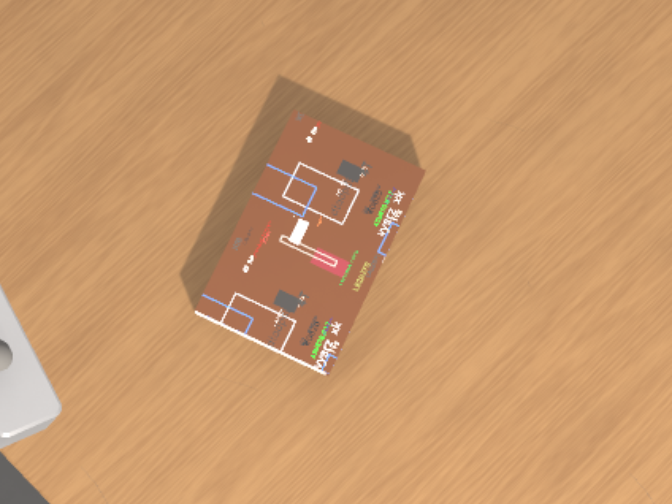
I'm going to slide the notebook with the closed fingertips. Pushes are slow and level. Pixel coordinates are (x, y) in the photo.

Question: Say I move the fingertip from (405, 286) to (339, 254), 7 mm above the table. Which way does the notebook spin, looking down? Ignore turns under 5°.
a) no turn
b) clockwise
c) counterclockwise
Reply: a
